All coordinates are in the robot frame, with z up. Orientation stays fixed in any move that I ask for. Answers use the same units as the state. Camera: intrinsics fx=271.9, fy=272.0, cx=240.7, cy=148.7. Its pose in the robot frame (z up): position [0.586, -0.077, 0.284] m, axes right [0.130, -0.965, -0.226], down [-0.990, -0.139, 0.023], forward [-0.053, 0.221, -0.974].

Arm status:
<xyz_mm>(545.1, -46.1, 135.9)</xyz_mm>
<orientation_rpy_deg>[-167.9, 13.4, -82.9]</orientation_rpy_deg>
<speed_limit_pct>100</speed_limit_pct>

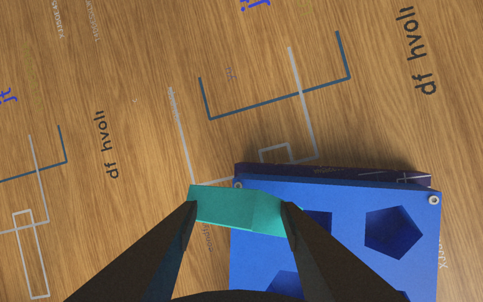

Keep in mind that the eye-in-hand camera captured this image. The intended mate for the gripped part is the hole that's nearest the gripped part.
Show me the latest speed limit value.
100%
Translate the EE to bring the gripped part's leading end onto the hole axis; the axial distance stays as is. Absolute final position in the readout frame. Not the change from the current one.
(538.5, -66.8, 135.9)
